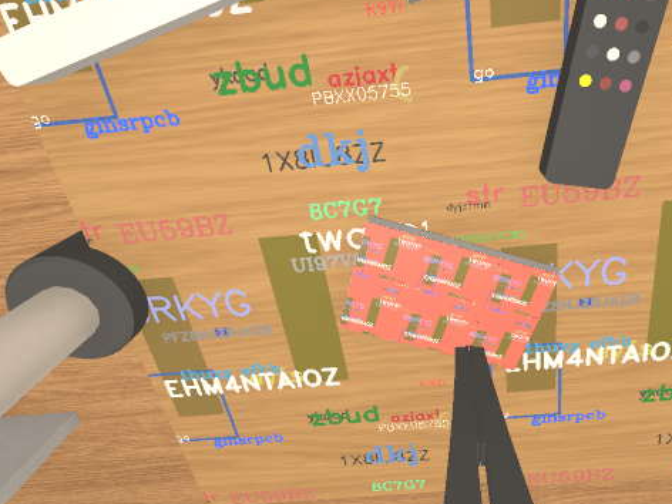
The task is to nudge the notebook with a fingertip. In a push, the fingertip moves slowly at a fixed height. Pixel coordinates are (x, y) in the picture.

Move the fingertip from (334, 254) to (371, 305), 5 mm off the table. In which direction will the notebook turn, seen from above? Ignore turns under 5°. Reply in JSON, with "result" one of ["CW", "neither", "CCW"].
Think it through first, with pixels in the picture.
In the picture, it goes mostly down.
The center of mass is at (445, 297).
The push's line passes left of the center of mass.
Pushing down, left of the center of mass, turns it counterclockwise.
Answer: {"result": "CCW"}
